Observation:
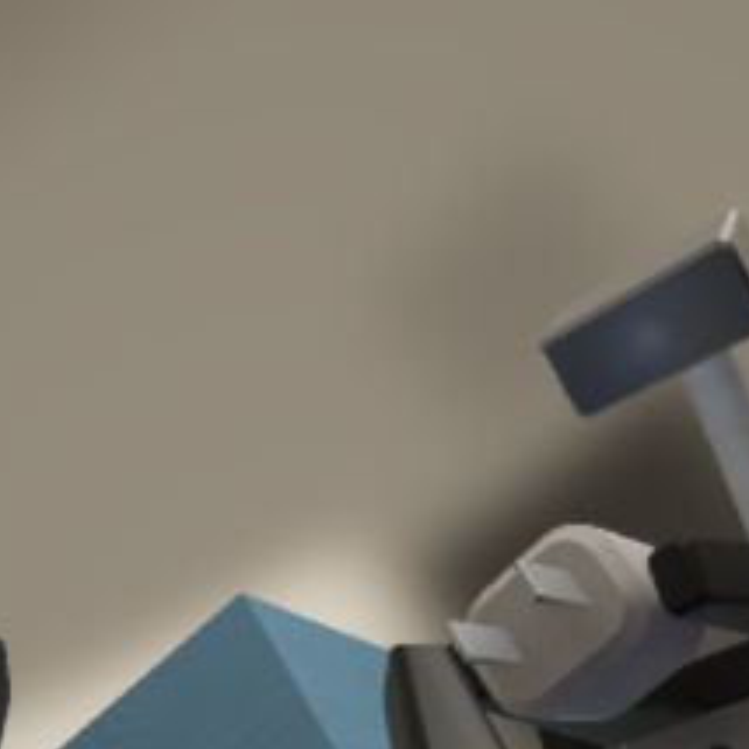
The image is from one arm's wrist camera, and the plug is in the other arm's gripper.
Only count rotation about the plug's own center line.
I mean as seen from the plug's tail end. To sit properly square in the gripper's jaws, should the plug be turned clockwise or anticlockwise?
Anticlockwise
